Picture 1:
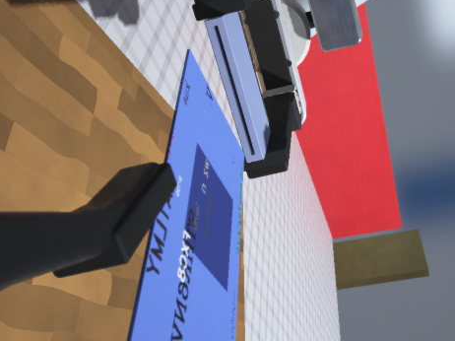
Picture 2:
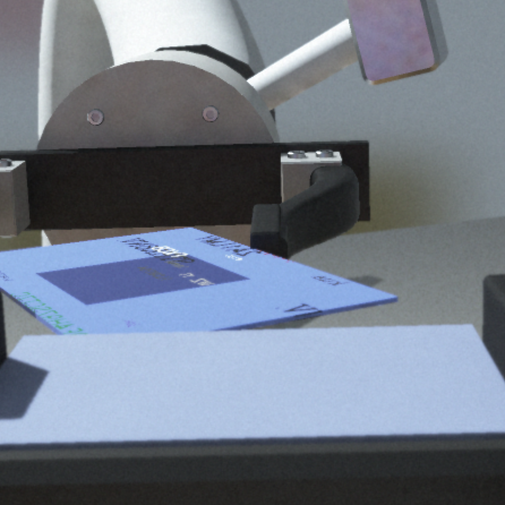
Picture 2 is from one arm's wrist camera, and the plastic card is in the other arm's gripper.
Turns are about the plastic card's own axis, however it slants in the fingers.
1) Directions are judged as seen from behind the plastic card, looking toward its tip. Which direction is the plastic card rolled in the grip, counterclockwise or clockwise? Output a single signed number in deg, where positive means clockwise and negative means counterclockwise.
+1
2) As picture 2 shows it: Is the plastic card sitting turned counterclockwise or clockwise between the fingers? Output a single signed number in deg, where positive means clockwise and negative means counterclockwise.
-1
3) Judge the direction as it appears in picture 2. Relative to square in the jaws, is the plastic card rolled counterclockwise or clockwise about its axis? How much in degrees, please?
1° counterclockwise
